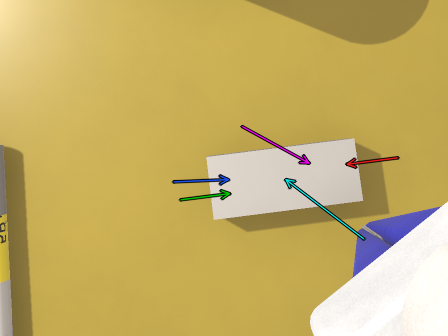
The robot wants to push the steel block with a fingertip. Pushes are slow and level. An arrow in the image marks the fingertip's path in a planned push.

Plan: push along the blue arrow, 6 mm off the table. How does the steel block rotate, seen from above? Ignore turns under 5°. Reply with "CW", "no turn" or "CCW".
no turn
